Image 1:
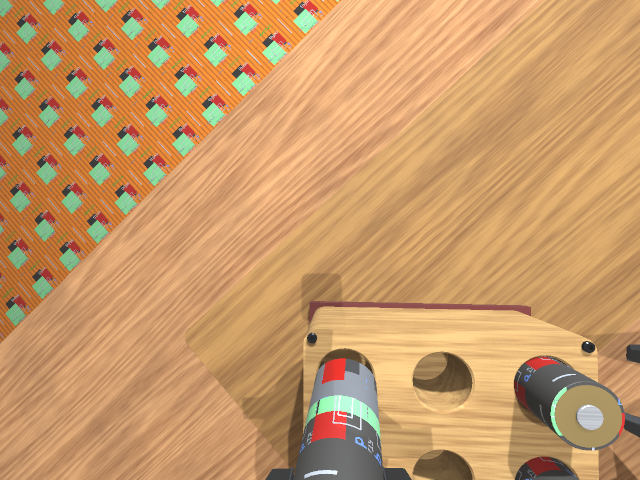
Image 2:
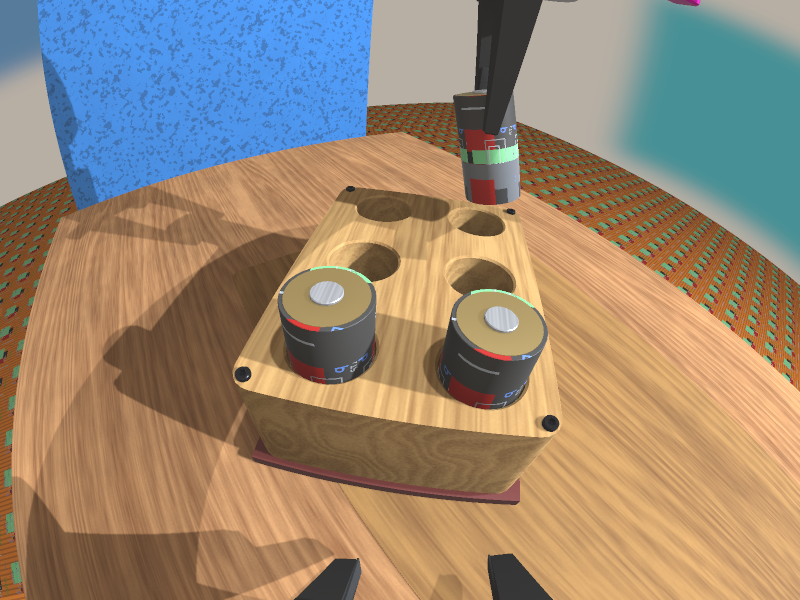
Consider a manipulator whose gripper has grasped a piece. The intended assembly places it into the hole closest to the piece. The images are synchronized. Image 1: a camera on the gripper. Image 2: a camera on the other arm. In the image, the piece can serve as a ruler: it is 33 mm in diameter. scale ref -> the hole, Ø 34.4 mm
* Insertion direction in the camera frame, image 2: [-0.08, 0.76, 0.65]
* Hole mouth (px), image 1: (345, 378)
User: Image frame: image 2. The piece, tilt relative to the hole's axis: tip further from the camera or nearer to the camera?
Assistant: Nearer
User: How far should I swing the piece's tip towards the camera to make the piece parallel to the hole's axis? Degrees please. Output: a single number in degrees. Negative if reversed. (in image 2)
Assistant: -2
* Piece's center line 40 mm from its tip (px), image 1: (339, 464)
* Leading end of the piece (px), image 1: (345, 384)
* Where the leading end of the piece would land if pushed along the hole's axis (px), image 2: (487, 222)
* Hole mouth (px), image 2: (476, 220)
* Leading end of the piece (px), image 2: (493, 195)
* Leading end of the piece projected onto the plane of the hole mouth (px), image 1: (344, 367)
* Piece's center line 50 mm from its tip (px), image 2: (485, 111)
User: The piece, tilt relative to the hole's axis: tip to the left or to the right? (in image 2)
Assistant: Right
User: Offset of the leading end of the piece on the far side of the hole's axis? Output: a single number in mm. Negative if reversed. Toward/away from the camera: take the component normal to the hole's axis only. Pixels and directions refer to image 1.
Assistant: -6
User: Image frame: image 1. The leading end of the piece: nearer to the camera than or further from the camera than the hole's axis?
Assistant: Nearer
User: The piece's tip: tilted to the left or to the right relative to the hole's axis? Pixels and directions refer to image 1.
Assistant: Right
